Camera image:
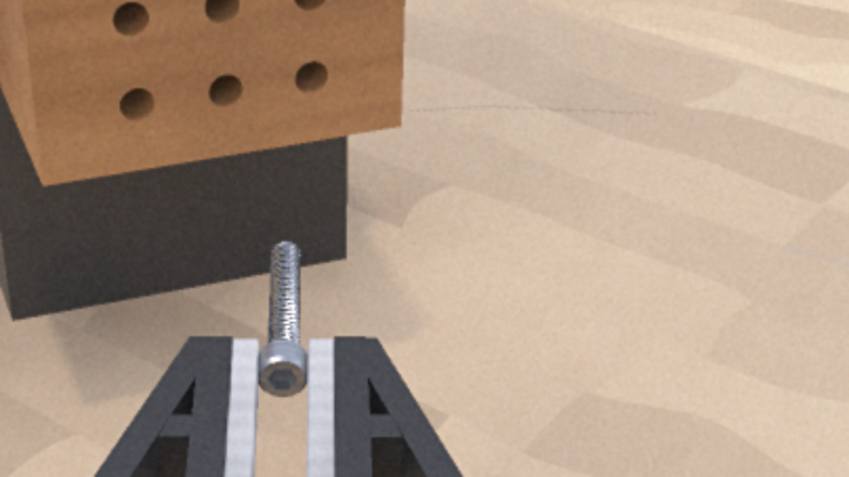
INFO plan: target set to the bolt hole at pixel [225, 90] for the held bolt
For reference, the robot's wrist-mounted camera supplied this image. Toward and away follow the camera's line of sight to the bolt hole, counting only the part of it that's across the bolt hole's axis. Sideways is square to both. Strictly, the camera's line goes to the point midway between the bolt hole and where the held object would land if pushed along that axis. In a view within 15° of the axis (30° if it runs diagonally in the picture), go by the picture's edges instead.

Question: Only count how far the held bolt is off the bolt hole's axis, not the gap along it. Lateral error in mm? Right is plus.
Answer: -4 mm
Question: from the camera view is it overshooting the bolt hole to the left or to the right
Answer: to the left
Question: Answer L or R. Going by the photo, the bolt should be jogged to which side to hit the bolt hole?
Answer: R
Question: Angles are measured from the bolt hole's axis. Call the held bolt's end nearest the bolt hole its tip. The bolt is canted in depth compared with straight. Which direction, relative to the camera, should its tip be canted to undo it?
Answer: Toward the camera
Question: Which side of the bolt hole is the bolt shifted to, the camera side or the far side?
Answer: The far side, 1 mm.
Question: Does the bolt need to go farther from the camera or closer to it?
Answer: Closer to the camera, by 1 mm.
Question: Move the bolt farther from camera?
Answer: No
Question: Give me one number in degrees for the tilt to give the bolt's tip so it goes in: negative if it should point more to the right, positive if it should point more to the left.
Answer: +16.8°
